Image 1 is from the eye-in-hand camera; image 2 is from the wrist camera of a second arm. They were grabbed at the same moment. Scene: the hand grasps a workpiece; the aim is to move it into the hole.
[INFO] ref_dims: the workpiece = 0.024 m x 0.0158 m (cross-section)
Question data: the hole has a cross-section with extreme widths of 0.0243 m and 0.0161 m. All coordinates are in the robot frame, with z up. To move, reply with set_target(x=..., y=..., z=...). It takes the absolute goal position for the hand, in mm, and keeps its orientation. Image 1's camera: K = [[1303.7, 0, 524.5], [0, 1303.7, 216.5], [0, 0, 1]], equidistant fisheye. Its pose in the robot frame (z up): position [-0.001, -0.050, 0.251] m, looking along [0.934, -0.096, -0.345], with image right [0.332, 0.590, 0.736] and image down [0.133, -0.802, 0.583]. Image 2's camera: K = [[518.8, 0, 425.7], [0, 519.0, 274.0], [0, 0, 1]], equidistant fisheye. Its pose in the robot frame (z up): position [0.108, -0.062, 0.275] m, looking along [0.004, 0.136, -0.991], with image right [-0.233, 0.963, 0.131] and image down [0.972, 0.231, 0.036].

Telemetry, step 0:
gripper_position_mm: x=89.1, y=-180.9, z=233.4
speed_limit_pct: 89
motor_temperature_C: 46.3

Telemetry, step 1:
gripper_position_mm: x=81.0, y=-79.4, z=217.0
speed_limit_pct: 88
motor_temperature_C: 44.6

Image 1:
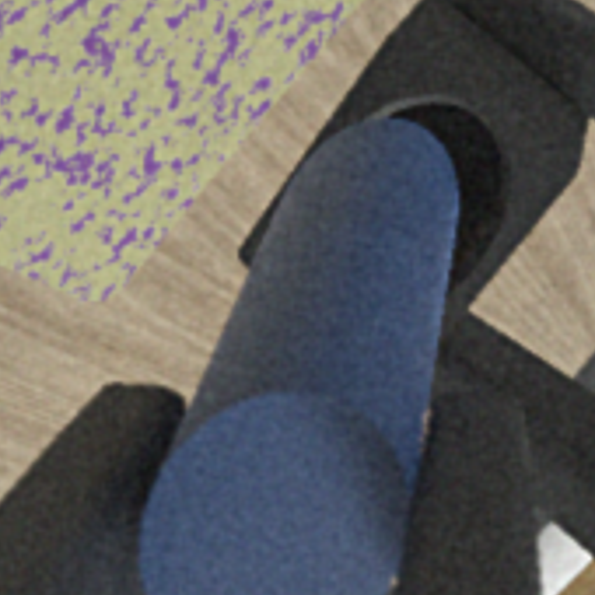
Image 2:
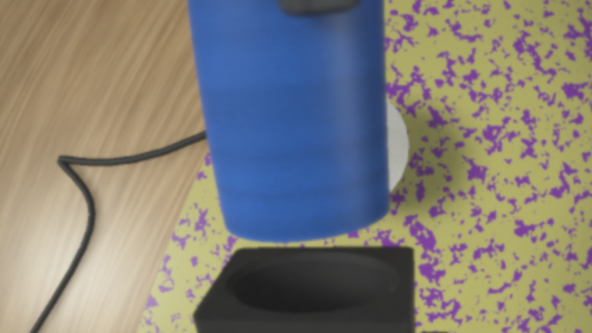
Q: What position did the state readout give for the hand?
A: x=81.0, y=-79.4, z=217.0

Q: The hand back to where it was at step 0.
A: set_target(x=89.1, y=-180.9, z=233.4)
